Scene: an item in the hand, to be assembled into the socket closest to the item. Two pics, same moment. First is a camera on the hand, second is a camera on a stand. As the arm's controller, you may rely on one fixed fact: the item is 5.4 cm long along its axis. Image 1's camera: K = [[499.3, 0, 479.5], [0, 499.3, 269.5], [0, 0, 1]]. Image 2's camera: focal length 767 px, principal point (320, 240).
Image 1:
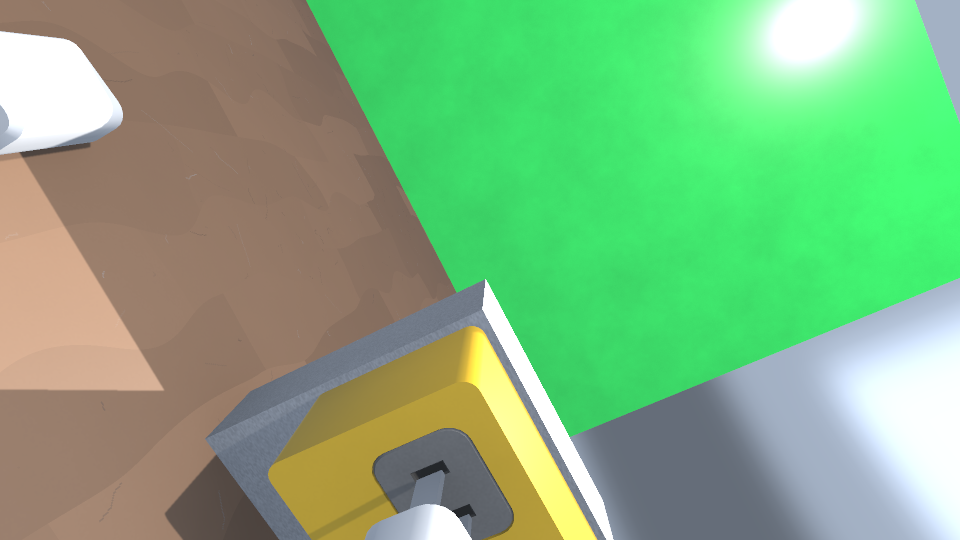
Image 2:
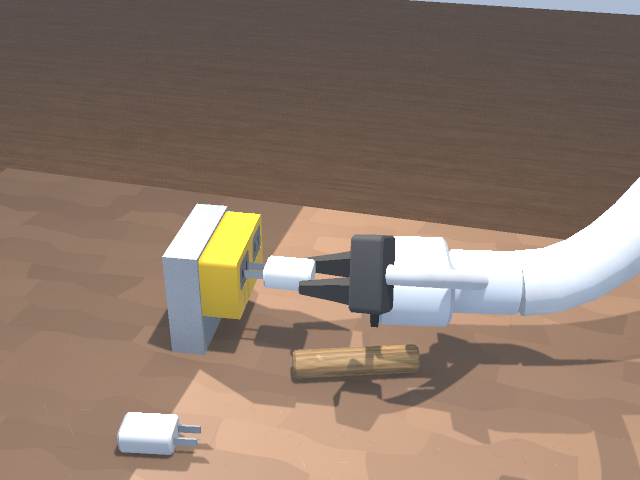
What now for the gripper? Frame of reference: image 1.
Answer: It's lined up and straight, so guide it straight in.
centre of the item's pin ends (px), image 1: (444, 498)
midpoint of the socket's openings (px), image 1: (443, 494)
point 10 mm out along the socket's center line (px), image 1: (438, 529)
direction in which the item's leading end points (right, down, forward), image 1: [0.04, -0.27, 0.96]
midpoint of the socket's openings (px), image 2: (244, 270)
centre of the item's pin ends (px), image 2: (246, 269)
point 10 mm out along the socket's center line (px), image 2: (256, 271)
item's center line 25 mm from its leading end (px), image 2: (276, 272)
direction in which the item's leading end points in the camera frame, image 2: [-0.99, -0.08, 0.13]
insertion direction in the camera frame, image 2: [-0.99, -0.08, 0.13]
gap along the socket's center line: 1.4 mm
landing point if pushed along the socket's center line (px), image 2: (244, 269)
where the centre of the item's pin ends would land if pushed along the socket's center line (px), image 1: (445, 494)
